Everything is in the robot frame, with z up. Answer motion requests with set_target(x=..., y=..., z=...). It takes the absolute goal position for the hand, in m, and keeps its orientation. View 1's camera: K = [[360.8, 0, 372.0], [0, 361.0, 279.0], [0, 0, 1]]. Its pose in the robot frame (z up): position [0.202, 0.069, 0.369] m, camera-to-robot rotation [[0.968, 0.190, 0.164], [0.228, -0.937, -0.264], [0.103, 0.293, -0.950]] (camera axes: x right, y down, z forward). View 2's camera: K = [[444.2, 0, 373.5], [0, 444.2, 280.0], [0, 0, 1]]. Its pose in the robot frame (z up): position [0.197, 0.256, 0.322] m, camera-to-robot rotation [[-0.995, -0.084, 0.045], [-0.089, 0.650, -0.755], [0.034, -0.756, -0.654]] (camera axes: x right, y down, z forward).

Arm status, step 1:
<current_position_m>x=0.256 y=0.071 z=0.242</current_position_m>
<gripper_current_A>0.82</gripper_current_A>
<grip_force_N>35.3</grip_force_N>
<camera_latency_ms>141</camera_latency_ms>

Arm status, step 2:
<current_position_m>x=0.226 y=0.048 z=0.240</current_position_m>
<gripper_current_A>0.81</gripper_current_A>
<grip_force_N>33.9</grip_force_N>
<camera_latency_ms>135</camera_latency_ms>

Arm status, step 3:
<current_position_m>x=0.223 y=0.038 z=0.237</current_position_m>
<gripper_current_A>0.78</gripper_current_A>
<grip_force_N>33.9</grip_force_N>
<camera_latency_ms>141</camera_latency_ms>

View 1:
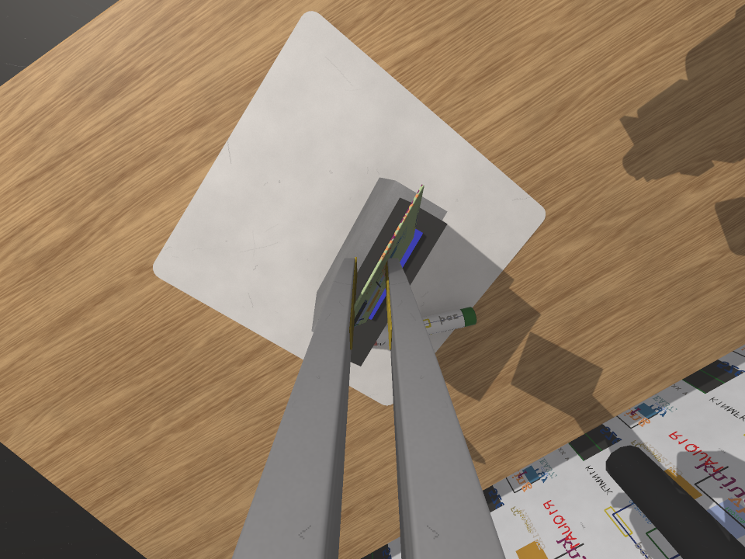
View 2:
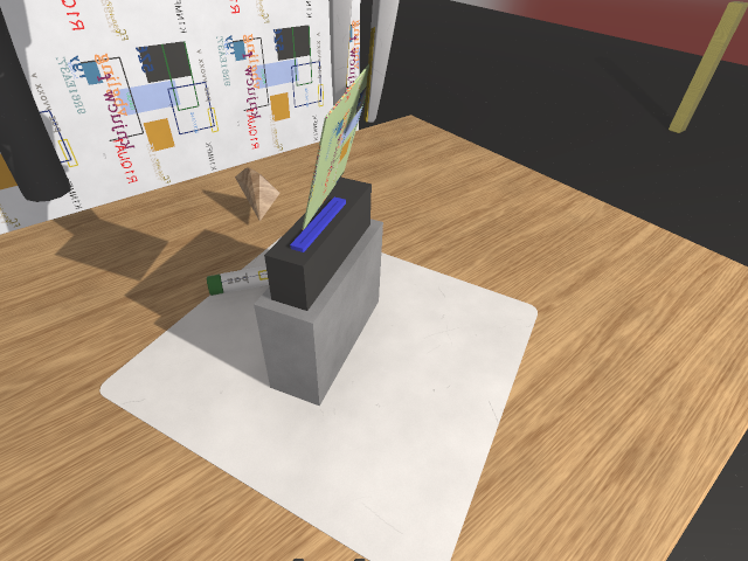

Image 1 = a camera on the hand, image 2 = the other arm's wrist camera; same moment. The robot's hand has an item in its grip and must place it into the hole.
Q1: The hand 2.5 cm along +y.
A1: set_target(x=0.223, y=0.063, z=0.237)
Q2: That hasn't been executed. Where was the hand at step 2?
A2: x=0.226 y=0.048 z=0.240
